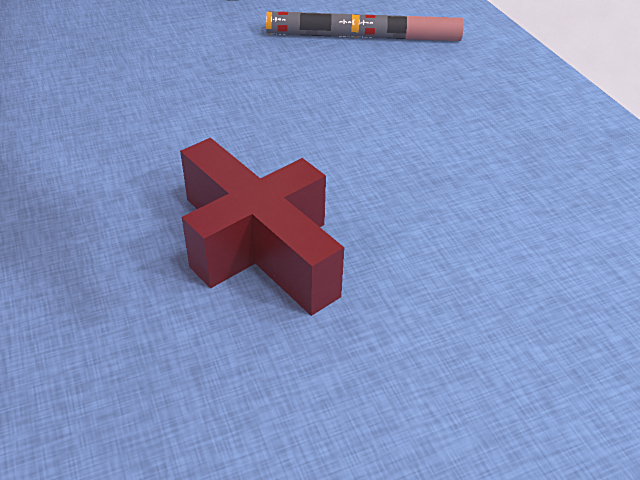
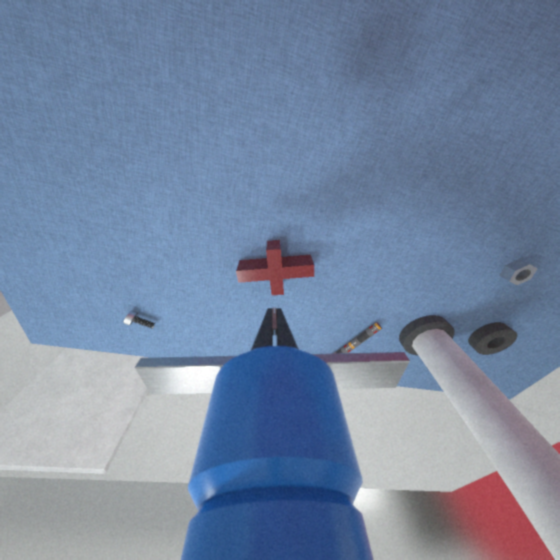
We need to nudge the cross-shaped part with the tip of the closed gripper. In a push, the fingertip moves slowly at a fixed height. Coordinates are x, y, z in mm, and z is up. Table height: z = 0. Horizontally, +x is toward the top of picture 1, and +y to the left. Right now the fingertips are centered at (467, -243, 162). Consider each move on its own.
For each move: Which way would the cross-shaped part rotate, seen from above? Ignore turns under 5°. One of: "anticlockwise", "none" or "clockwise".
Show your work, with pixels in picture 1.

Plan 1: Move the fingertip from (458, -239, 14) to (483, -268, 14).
Center of mass: (257, 221)
Path: (162, 279) to (231, 243)
Looking along the push, its line passes 3 mm right of the center of mass.
That leaves almost no lever to turn it.
Answer: none

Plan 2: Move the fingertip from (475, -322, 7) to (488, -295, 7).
Center of mass: (257, 221)
Path: (345, 266) to (289, 246)
The line of the push goes through the center of mass.
The fingertip meets that side 66° from head-on, so it slides along it, and the force ends up left of the center of mass.
That turns it clockwise.
Answer: clockwise

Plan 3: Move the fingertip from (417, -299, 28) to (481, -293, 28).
Center of mass: (257, 221)
Path: (293, 334) to (284, 225)
Looking along the push, its line passes 12 mm right of the center of mass.
Pushing on the right turns it counterclockwise.
Answer: anticlockwise

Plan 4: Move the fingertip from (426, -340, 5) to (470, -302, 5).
Center of mass: (257, 221)
Path: (389, 353) to (303, 276)
Looking along the push, its line passes 1 mm right of the center of mass.
That leaves almost no lever to turn it.
Answer: none

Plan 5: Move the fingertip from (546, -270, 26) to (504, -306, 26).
Center of mass: (257, 221)
Path: (244, 143) to (313, 196)
Looking along the push, its line passes 26 mm left of the center of mass.
Pushing on the left turns it clockwise.
Answer: clockwise

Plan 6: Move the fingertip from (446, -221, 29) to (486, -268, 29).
Center of mass: (257, 221)
Path: (111, 276) to (231, 215)
Looking along the push, its line passes 1 mm right of the center of mass.
That leaves almost no lever to turn it.
Answer: none
